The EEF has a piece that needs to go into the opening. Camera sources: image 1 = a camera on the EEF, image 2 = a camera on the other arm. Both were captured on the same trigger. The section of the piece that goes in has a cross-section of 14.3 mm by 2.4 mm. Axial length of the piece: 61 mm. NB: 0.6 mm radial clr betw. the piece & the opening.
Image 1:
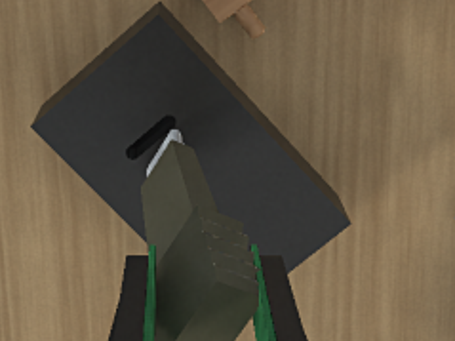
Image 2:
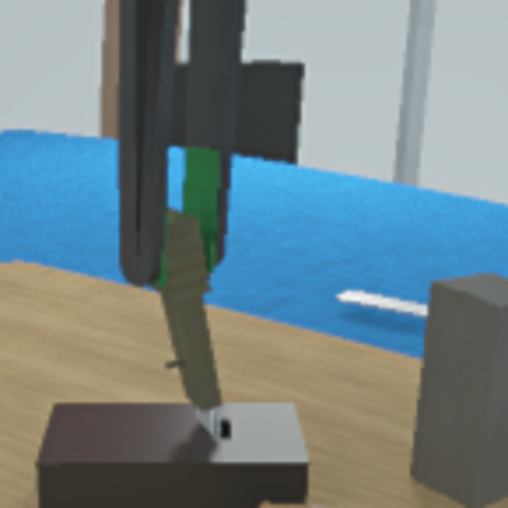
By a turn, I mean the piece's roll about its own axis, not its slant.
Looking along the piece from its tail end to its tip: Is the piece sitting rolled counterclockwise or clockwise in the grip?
Clockwise
